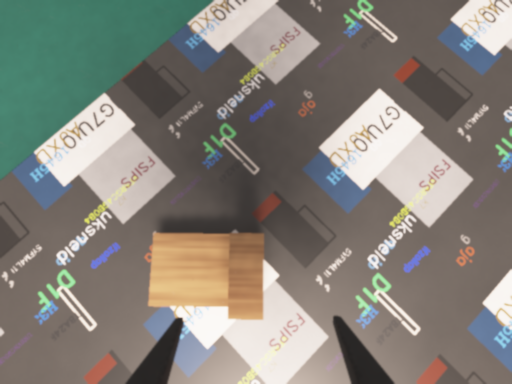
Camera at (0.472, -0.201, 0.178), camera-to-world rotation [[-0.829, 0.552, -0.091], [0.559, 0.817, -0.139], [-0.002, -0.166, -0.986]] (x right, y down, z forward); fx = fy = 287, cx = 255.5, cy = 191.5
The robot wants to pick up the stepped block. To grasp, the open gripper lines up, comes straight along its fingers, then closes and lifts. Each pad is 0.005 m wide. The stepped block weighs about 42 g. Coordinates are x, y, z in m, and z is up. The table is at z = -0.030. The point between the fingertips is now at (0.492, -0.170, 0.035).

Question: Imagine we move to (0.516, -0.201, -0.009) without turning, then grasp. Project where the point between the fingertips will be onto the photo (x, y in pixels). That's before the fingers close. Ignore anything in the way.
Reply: (199, 279)

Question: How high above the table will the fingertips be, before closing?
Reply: 0.021 m

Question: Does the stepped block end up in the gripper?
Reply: No.

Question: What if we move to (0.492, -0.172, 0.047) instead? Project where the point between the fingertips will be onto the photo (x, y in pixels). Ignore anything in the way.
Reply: (255, 322)

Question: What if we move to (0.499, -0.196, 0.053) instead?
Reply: (210, 284)

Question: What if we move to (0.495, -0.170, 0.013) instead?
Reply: (253, 311)

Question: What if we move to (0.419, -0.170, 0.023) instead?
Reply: (372, 231)
